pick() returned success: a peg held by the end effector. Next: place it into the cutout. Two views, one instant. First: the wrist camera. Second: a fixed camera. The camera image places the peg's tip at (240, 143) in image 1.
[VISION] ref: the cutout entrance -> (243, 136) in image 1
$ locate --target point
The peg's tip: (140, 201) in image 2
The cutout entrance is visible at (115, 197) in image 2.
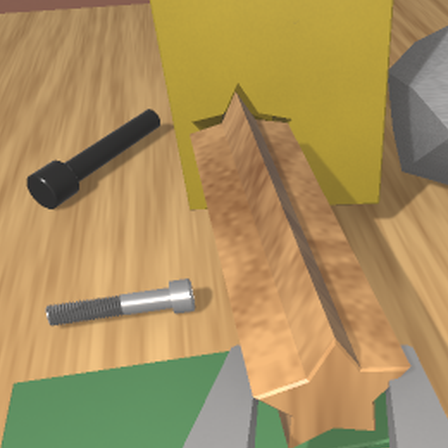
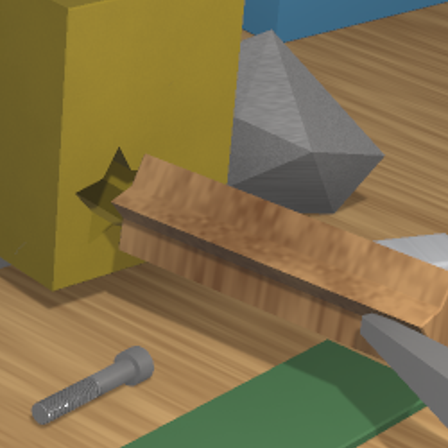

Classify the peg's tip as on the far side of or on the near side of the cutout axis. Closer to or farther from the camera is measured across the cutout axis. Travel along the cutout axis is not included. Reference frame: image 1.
near side
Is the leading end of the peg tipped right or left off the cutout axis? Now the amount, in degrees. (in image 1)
12° left
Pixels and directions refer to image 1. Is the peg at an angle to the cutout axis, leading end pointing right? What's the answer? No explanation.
no
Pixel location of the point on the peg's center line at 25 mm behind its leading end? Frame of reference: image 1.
(257, 189)
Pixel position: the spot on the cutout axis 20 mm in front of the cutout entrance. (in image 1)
(240, 171)
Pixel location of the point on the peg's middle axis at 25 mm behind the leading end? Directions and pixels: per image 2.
(215, 231)
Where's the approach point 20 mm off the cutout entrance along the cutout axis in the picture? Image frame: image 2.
(163, 225)
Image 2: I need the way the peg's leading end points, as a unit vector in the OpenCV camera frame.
[-0.76, -0.36, 0.54]
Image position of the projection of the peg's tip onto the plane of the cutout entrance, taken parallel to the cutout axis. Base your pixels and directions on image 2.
(116, 187)
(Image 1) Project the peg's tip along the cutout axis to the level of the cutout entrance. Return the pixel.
(242, 126)
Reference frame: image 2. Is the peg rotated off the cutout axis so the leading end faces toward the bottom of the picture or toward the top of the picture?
down
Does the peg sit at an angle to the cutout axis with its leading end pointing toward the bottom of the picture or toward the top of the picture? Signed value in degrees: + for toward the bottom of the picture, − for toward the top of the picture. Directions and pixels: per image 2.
7
